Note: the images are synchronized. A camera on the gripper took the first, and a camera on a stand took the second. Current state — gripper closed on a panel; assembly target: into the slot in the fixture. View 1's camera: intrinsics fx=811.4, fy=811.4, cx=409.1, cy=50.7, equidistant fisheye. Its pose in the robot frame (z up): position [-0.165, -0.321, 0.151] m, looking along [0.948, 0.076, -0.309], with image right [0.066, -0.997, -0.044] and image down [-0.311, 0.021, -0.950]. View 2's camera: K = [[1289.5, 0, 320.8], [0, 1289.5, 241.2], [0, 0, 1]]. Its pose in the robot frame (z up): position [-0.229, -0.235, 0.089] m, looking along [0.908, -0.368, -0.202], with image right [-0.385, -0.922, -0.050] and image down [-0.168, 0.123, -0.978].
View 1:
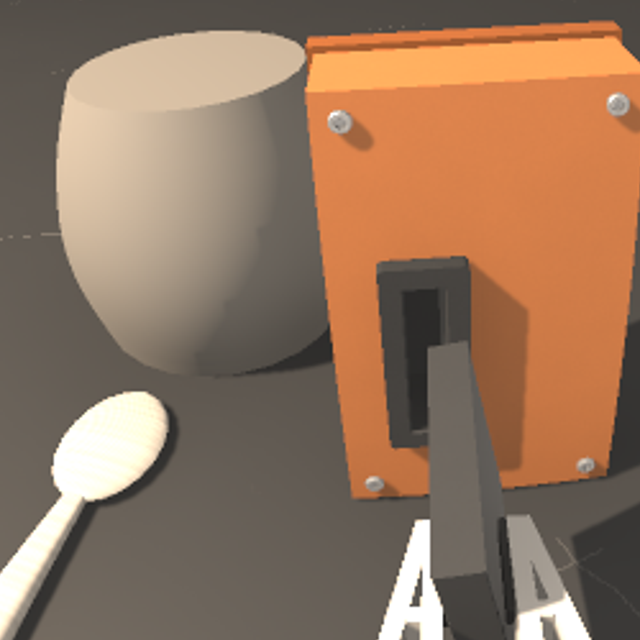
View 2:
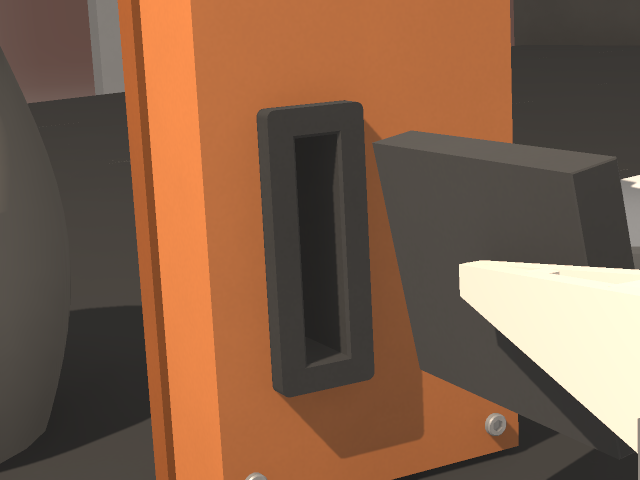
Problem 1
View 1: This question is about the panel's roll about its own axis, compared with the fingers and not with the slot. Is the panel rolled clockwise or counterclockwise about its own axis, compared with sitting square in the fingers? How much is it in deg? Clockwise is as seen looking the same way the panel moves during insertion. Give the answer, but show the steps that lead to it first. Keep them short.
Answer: Across its leading end, its midline runs from (448, 422) to (485, 416)
Square in the fingers, that would run from (447, 420) to (485, 418)
So it's rolled about 10° counterclockwise
Answer: Counterclockwise, 10 degrees

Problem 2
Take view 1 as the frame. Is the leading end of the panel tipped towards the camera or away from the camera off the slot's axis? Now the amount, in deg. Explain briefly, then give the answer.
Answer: If it were straight, the panel would be seen about 44° from end-on
It's seen about 43° from end-on
Its back end leans 44 - 43 = 1° towards the camera, so its leading end points away from the camera
Answer: Away, 1 degree

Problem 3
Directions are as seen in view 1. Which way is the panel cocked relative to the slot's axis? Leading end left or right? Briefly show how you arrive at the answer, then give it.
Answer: Leading end at (466, 419)
30 mm back along its center line: (475, 548)
If it were straight, that would be at (486, 550)
The difference has a component of 10.2 px left
At about 6.69 px/mm, that's 10.2 / 6.69 = 1.5 mm
Its back end leans asin(1.5 / 30) = 3° that way, so its leading end points right
Answer: Right

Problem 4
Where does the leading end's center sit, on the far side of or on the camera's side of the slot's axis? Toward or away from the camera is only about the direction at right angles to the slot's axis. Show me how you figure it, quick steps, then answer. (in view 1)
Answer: View 1: leading end at (466, 419), slot at (427, 366)
View 2: leading end at (415, 251), slot at (323, 250)
Let g be the gap along the axis, d the offset away from view 1's camera, and s the offset to the right in view 1
s ≈ 6.0 mm
In view 1 it looks 10.5 mm out along the axis: 0.65 g + 0.76 d - 0.02 s = 10.5
In view 2 it looks -4.2 mm across the axis (down is positive): 0.88 d - 0.47 s = -4.2
Solving: g = 18.2 mm, d = -1.6 mm
Answer: Camera's side

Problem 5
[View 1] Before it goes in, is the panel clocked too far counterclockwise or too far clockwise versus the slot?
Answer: counterclockwise
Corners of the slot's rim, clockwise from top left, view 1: (403, 292), (445, 289), (448, 429), (412, 432)
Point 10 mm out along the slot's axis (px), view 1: (431, 399)
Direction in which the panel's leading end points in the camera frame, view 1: [0.01, -0.29, 0.96]
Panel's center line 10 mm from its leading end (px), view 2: (449, 261)
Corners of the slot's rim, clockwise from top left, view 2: (295, 138), (338, 134), (348, 356), (308, 364)
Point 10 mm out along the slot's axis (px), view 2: (354, 260)
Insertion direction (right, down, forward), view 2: [-0.48, -0.15, 0.86]
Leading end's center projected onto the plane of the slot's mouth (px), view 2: (353, 233)
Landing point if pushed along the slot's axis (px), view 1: (457, 356)
